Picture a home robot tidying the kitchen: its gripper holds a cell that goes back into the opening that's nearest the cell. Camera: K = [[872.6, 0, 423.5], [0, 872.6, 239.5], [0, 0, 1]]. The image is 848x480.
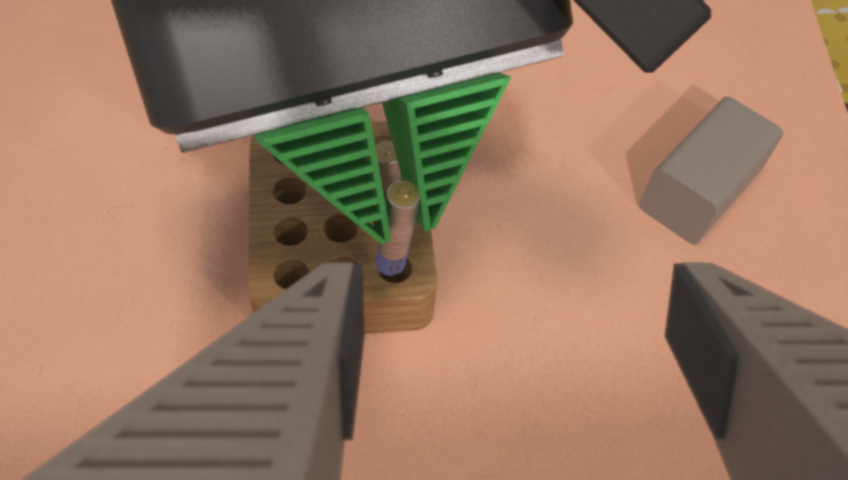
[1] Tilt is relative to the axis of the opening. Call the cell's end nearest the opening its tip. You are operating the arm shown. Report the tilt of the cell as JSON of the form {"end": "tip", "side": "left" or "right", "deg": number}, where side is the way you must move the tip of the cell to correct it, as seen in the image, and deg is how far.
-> {"end": "tip", "side": "right", "deg": 5}
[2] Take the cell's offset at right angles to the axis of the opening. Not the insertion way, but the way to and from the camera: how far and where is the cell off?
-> 3 mm too close to the camera
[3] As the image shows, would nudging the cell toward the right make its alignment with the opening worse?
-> No
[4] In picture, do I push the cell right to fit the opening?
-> Yes
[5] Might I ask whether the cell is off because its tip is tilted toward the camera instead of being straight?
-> No
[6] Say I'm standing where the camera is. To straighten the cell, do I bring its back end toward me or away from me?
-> Away
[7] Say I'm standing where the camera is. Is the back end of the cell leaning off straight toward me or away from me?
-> Toward
